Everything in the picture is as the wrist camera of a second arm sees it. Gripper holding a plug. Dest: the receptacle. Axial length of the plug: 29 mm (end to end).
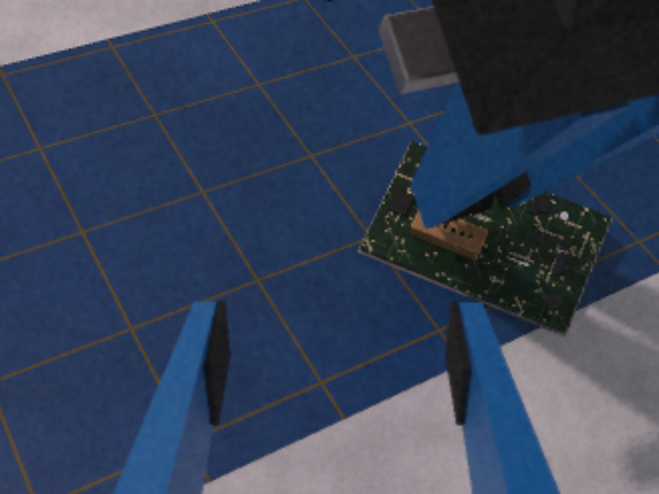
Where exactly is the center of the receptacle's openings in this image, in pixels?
(449, 228)

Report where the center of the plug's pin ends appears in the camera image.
(460, 219)

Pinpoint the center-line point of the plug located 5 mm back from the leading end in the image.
(461, 214)

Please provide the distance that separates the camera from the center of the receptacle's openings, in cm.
32.2 cm

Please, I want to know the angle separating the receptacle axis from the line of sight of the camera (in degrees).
24°

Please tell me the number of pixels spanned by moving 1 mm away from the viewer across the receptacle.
2.4

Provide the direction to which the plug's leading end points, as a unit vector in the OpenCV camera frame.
[0.05, 0.29, 0.96]

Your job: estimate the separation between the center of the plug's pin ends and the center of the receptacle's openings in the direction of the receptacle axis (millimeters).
2 mm

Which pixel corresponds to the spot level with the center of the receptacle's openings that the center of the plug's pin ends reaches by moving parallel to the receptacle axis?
(459, 221)

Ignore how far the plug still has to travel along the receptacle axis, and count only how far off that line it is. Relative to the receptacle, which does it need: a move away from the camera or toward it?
toward

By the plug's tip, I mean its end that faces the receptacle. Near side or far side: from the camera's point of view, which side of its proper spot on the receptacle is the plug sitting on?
Far side

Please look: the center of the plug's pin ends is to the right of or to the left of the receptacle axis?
Right

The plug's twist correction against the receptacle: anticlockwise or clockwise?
The twist correction is clockwise.

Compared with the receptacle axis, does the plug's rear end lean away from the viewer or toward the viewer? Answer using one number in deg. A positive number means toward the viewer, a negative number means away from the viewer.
0
